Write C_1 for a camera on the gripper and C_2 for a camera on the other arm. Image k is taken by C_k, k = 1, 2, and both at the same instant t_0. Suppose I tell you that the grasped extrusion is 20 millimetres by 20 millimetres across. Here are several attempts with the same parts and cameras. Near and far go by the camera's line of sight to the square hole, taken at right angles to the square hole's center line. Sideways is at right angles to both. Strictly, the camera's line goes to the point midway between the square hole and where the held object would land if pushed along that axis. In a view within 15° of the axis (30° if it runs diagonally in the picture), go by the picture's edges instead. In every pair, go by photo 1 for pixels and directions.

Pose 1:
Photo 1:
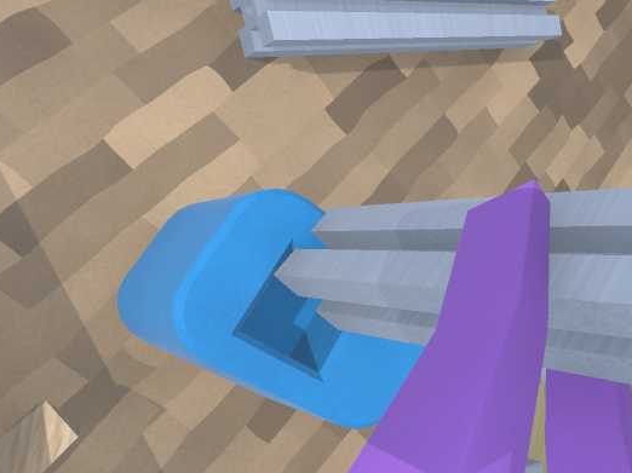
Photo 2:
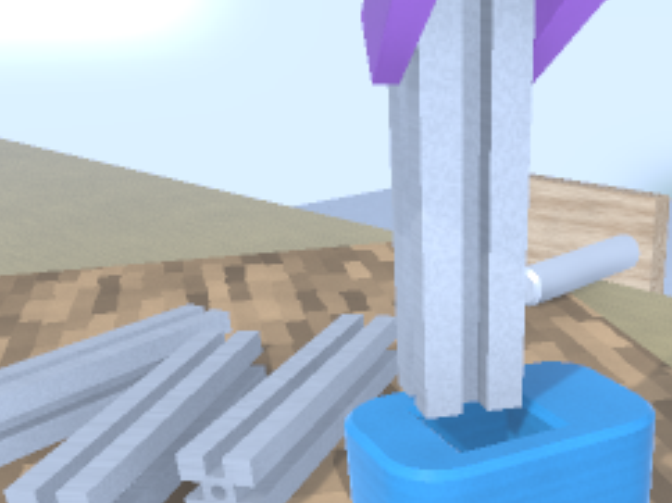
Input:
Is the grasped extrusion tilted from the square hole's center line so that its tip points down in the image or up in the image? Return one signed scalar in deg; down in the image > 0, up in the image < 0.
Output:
-1.1
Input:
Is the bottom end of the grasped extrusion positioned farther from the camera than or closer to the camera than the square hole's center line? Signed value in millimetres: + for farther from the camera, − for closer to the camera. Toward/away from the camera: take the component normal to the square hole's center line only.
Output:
5
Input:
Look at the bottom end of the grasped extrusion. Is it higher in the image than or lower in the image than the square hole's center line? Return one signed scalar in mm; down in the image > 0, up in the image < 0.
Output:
-10
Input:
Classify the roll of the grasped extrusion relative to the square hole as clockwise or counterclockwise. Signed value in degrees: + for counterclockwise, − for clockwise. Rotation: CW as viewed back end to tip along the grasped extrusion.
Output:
-8.3
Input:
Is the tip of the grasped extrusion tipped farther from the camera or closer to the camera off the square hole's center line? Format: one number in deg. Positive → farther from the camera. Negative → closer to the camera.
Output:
-2.2
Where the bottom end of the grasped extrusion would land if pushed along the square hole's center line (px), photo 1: (332, 269)

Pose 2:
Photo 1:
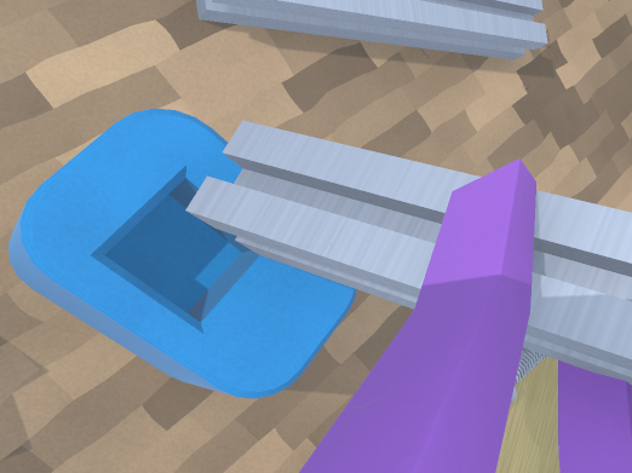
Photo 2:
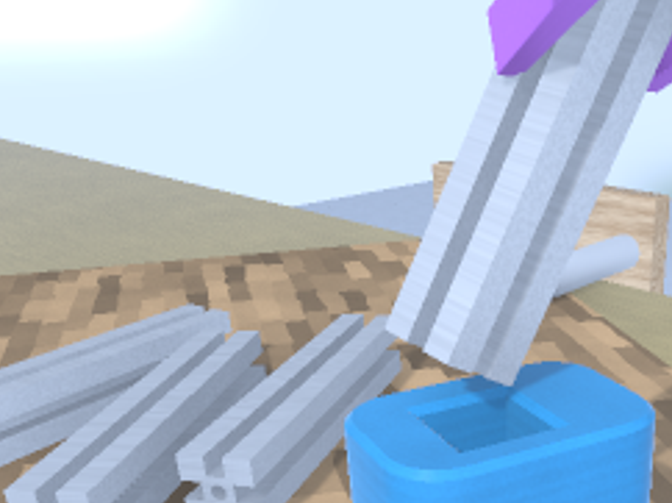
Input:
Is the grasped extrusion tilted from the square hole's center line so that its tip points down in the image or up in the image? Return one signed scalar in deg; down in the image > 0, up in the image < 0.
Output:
-26.9
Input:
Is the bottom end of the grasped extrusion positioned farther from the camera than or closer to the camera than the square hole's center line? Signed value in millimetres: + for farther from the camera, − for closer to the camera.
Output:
12
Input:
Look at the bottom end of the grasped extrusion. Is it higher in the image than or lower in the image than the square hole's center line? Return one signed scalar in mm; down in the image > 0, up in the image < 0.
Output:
-6
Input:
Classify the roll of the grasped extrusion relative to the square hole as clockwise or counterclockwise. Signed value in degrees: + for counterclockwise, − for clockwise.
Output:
14.2
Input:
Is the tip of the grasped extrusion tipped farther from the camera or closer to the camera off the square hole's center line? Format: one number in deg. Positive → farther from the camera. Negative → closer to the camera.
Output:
-13.8
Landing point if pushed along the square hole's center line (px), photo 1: (239, 196)

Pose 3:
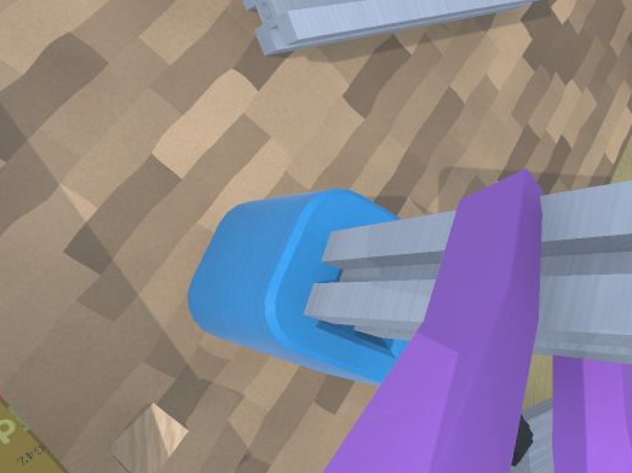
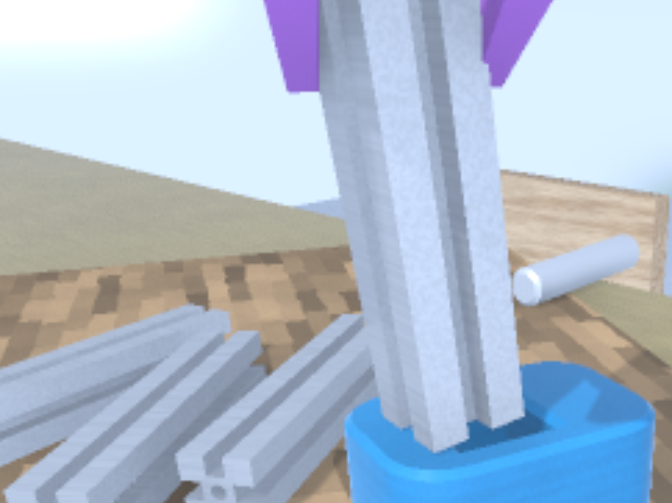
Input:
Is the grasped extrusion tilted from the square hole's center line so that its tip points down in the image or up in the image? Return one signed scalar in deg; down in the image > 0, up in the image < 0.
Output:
1.7
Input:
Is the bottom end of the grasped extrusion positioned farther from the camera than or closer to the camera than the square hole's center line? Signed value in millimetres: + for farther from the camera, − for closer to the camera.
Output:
-7
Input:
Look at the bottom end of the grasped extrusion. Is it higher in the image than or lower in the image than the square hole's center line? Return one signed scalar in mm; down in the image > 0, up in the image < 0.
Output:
-3
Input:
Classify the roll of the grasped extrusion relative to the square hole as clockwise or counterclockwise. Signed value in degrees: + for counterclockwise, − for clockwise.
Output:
4.5
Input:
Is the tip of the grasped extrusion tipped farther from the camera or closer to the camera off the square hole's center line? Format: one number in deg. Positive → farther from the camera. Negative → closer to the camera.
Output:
5.7
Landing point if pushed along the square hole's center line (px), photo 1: (352, 285)

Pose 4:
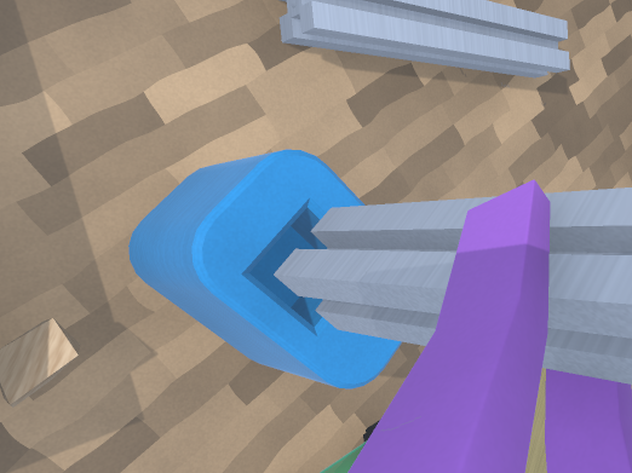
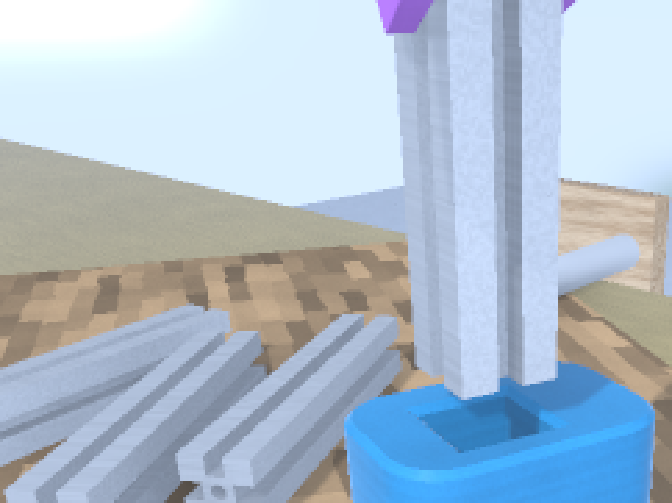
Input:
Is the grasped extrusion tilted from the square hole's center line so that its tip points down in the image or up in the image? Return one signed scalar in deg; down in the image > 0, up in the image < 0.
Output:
0.0
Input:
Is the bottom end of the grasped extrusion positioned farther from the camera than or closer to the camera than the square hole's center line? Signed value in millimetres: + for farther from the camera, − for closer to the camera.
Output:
0
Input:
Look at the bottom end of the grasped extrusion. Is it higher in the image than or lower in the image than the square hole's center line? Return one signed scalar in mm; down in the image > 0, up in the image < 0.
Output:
0
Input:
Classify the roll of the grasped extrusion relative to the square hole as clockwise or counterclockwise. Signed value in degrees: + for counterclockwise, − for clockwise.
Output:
0.0
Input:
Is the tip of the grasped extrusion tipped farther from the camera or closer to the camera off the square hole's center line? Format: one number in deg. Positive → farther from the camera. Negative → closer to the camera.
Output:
0.0
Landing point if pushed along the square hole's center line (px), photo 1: (314, 267)

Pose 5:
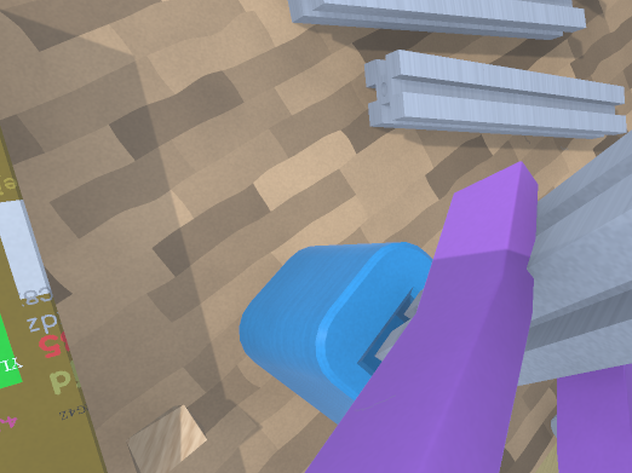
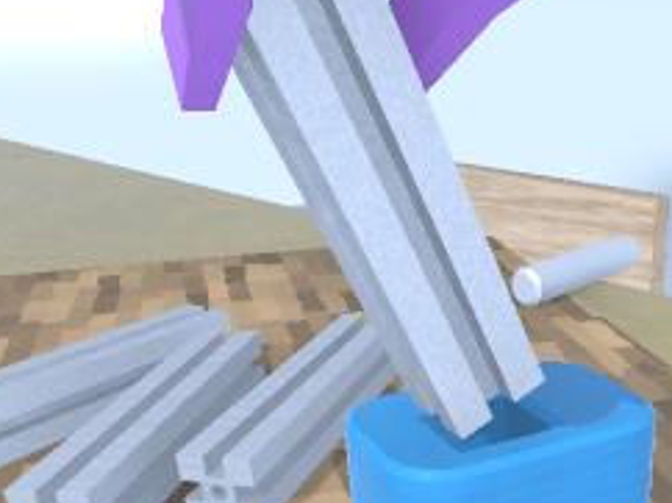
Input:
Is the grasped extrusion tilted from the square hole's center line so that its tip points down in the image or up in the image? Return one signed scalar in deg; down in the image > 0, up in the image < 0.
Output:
10.1
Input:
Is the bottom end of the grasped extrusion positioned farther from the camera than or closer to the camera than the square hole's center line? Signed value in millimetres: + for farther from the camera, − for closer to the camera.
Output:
1
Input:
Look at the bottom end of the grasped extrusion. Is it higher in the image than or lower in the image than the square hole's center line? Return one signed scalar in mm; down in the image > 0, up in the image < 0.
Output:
-2
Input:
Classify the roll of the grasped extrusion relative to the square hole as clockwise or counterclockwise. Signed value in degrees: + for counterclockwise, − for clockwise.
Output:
1.0
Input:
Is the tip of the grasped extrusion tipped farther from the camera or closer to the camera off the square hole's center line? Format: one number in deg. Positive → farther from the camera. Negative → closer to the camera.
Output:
21.2
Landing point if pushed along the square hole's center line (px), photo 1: (420, 343)

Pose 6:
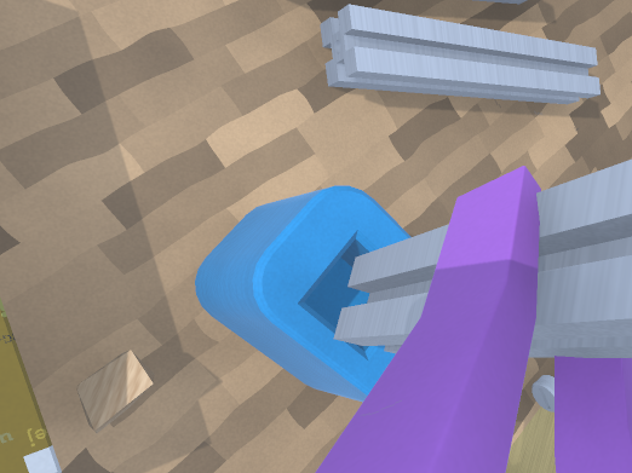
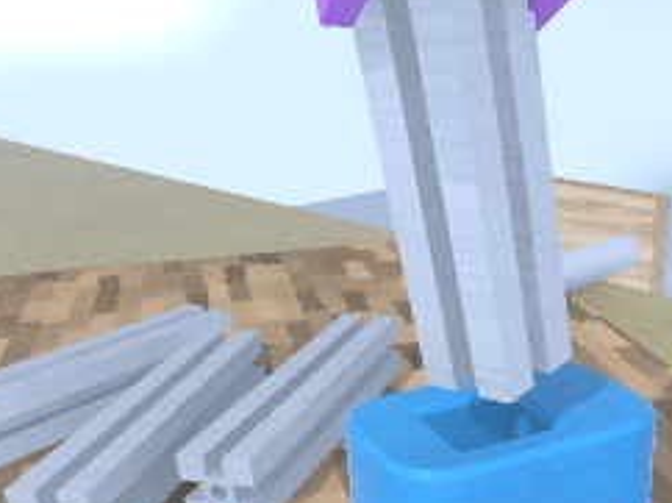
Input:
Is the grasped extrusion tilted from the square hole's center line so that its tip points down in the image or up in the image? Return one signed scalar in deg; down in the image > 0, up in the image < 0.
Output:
4.8
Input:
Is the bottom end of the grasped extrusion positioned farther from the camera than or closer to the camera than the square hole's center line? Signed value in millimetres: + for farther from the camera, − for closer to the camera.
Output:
0
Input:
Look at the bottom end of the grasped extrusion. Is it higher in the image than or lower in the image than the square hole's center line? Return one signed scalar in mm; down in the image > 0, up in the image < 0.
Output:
3
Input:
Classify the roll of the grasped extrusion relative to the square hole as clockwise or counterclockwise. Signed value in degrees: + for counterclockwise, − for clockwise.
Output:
22.7
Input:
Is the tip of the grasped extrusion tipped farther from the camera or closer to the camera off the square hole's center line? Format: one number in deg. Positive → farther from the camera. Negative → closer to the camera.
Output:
7.3
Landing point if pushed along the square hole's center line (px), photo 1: (364, 307)
